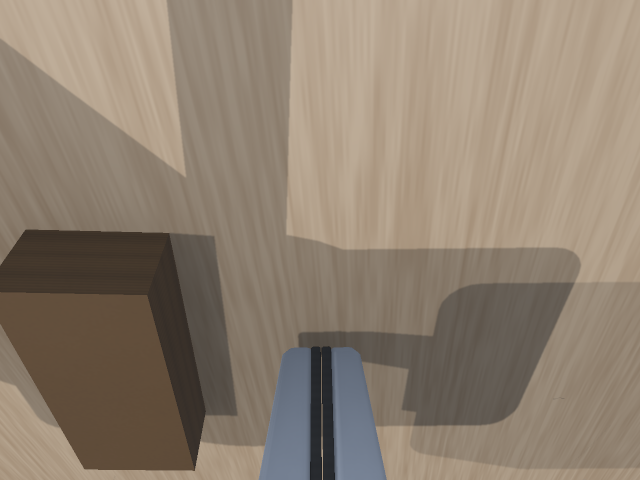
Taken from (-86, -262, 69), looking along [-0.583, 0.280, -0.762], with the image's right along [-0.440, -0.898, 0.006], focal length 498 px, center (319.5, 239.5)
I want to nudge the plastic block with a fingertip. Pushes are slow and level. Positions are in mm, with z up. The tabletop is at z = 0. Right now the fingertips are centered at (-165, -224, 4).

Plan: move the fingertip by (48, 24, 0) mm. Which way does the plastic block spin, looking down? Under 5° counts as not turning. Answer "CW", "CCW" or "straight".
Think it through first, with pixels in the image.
The push goes from (321, 355) to (72, 239).
In the image, it goes mostly left.
The center of mass is at (121, 366). Projected to the push's height, it's at (126, 352).
The push's line passes above the center of mass.
Pushing left, above the center of mass, turns it counterclockwise.
Answer: CCW

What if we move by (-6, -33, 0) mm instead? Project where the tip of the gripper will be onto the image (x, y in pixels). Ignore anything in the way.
(481, 326)
